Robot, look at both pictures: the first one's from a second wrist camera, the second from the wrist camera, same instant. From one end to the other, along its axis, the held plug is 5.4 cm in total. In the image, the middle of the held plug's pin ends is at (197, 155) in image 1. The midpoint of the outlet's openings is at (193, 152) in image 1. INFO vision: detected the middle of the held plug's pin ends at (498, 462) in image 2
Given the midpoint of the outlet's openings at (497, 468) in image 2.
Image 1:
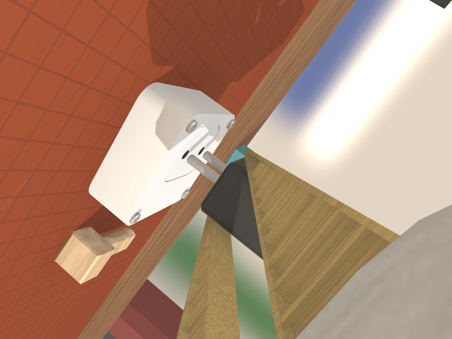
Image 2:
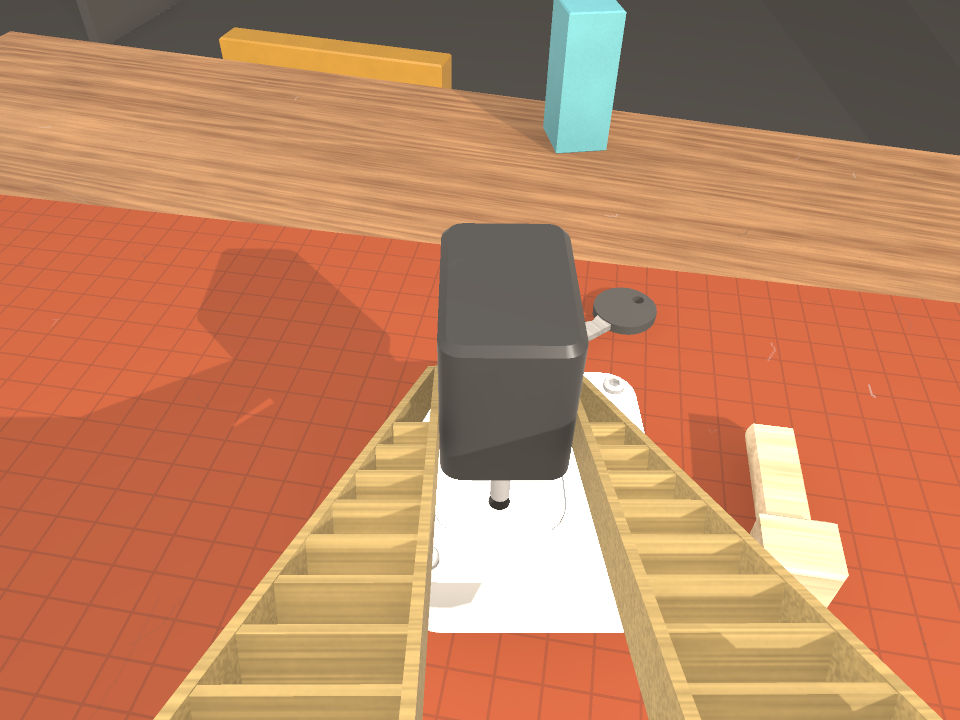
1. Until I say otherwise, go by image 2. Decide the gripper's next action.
It's lined up and straight, so slide it straight in.
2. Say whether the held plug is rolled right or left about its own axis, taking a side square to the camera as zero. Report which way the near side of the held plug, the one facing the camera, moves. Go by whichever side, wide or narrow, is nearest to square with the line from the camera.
right
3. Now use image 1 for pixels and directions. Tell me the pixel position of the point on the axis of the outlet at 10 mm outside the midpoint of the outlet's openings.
(210, 165)
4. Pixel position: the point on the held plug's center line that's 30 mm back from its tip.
(248, 194)
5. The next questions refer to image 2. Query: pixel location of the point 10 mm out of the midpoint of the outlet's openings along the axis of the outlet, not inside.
(499, 441)
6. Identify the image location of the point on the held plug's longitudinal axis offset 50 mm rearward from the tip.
(508, 297)
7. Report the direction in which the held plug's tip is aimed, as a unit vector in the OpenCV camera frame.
[-0.02, 0.72, 0.69]
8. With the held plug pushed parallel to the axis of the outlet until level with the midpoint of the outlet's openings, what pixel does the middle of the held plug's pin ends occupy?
(498, 468)
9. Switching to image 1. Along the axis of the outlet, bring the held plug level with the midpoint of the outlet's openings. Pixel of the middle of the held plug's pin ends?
(193, 152)
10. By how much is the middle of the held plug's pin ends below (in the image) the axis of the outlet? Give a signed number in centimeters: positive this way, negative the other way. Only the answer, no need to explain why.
0.0
